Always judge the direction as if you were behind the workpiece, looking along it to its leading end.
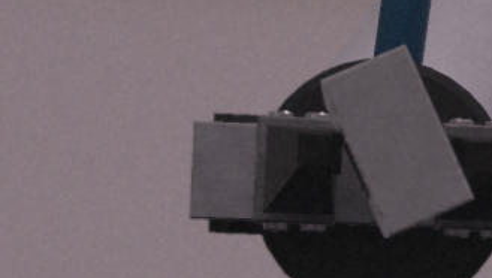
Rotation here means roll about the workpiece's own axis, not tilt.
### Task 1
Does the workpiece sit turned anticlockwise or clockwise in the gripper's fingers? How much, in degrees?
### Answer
Clockwise, 26 degrees

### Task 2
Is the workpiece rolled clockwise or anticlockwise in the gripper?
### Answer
Clockwise
